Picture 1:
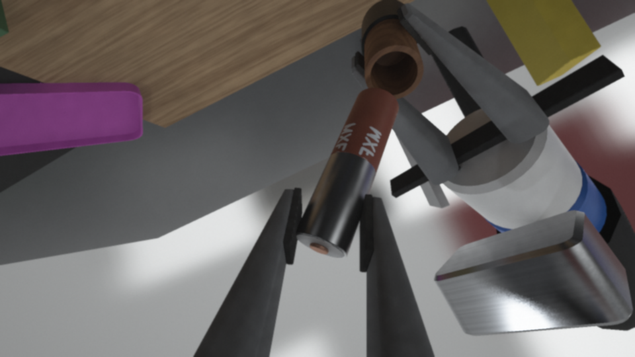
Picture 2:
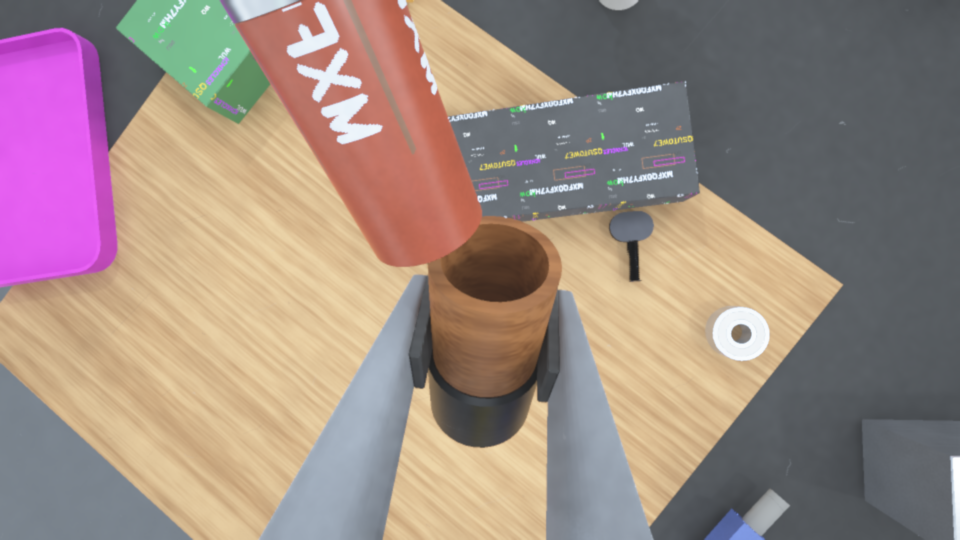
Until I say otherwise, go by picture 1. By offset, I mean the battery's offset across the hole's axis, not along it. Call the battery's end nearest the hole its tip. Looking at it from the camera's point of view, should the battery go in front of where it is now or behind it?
front
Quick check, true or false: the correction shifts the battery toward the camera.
True
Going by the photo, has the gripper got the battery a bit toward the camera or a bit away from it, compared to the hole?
A bit away from the camera, 8 mm.
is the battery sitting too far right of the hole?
no
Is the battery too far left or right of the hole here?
left
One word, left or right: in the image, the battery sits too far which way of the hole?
left
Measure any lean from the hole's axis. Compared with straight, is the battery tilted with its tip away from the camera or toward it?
It's tilted with its tip toward the camera.
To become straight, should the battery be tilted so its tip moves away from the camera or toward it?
It should be tilted so its tip moves away from the camera.
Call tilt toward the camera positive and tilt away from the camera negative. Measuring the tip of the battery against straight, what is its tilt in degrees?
+9°
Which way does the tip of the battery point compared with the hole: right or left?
Right
